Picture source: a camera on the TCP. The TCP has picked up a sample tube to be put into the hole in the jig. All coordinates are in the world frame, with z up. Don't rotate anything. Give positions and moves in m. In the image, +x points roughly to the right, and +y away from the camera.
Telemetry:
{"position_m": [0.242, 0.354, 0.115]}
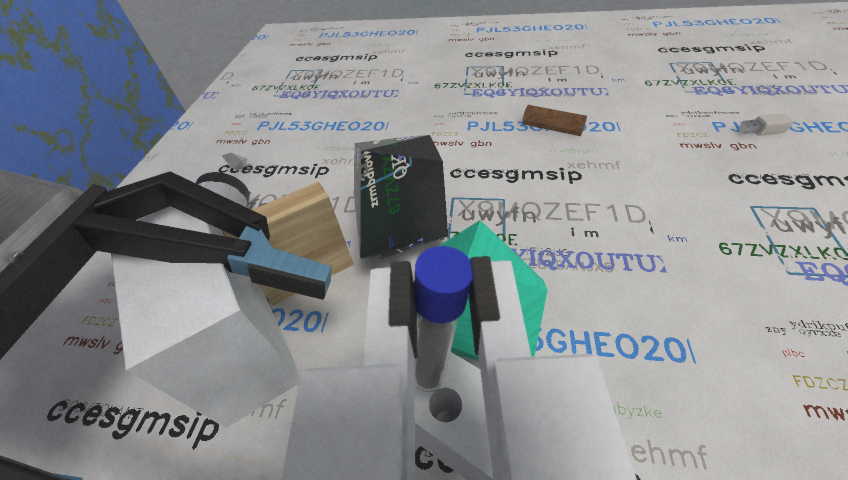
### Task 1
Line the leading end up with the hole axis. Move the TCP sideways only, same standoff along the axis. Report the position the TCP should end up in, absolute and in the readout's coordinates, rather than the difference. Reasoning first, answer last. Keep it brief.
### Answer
Now at [0.242, 0.354, 0.115]
Move by [0.005, -0.006, 0.000]
x: 0.242 + 0.005 = 0.247
y: 0.354 - 0.006 = 0.348
z: 0.115 + 0.000 = 0.115
Final answer: [0.247, 0.348, 0.115]
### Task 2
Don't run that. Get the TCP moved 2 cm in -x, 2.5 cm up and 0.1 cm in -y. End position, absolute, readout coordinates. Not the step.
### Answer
[0.222, 0.353, 0.140]
